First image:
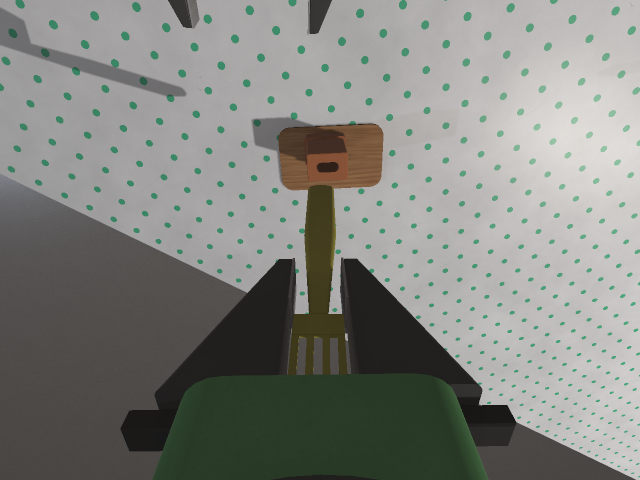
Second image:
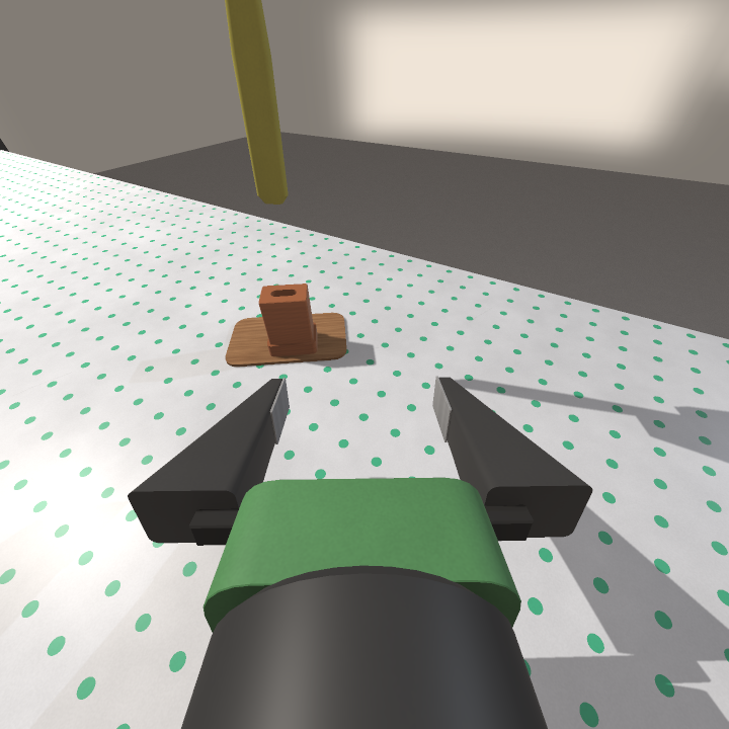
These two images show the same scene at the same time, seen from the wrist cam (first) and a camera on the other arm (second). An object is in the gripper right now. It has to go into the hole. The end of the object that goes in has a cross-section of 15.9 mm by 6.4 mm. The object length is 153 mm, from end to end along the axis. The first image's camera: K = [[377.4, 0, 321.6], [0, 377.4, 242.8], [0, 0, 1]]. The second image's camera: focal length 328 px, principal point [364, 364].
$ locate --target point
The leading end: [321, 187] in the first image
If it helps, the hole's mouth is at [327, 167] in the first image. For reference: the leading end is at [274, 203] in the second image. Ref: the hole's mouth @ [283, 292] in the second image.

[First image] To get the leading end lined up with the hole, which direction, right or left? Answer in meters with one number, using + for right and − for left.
0.006
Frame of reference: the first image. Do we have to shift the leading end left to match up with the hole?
No
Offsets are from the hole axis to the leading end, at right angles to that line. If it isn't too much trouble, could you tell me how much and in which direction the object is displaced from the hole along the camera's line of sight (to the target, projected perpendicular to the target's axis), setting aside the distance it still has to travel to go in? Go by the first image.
11 mm toward the camera
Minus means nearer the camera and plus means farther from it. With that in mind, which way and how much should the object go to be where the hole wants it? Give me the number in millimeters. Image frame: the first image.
+11 mm
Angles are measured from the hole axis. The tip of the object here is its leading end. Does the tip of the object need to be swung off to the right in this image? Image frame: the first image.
No.
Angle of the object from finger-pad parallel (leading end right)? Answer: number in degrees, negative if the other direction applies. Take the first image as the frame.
1
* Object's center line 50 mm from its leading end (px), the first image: [320, 228]
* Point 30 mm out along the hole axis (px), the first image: [329, 182]
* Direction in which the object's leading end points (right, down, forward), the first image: [0.01, -0.54, 0.84]
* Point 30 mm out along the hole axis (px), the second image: [274, 250]
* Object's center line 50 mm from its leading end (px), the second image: [255, 78]
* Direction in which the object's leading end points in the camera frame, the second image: [-0.03, 0.72, 0.70]
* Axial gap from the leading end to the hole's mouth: 0.061 m
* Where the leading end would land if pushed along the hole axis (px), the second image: [292, 300]
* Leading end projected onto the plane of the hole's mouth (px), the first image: [318, 154]
